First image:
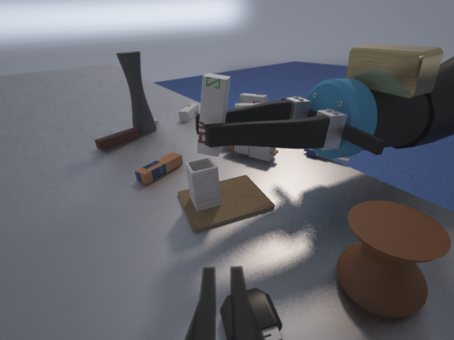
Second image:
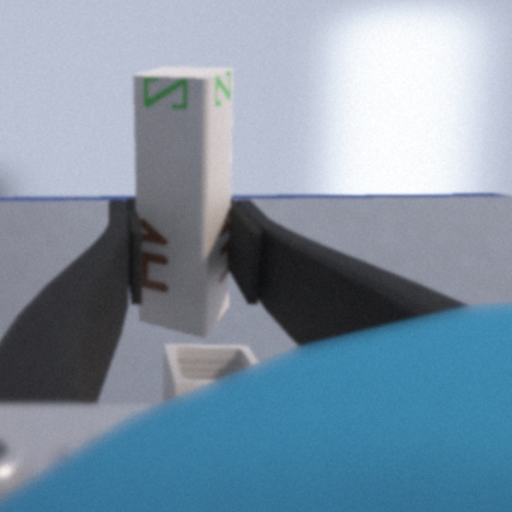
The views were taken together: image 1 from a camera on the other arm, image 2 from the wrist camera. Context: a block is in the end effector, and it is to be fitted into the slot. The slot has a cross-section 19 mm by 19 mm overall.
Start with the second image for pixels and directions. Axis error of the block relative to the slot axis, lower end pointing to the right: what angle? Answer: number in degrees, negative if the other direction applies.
1
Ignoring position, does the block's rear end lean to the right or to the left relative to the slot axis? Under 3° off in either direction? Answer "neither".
neither
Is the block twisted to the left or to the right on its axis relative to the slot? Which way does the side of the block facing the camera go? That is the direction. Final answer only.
Left
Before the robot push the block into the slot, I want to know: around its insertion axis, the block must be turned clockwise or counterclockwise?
Counterclockwise
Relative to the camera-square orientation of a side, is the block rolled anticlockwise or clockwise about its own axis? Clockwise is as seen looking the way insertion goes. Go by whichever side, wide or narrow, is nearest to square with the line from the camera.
Clockwise
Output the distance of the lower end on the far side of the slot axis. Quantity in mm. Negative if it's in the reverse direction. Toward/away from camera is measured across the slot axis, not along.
-8.1
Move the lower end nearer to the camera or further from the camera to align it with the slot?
Further
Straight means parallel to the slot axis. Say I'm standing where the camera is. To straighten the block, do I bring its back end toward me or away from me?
Away
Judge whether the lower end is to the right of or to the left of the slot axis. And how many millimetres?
Left, 7.9 mm
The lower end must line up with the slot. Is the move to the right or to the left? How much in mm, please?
Right, 7.9 mm
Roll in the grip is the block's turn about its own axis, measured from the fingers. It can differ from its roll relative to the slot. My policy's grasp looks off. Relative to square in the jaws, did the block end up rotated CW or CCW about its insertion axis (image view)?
CW
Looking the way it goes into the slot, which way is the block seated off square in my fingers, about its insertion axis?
Clockwise
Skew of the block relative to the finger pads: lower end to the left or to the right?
Right
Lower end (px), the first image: (209, 150)
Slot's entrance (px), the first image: (201, 164)
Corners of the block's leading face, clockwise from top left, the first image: (201, 145), (221, 148), (217, 157), (196, 153)
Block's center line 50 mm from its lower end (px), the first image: (215, 89)
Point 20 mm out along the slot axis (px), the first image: (198, 143)
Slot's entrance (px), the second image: (214, 362)
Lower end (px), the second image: (184, 312)
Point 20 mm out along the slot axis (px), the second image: (216, 287)
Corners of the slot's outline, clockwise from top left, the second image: (172, 347), (241, 348), (261, 380), (183, 379)
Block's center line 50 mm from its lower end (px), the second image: (184, 112)
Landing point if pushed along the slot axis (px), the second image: (182, 373)
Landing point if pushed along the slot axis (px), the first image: (211, 167)
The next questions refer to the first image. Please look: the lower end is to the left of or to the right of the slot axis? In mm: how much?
Right, 8.5 mm
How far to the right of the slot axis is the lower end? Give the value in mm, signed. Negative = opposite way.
8.5
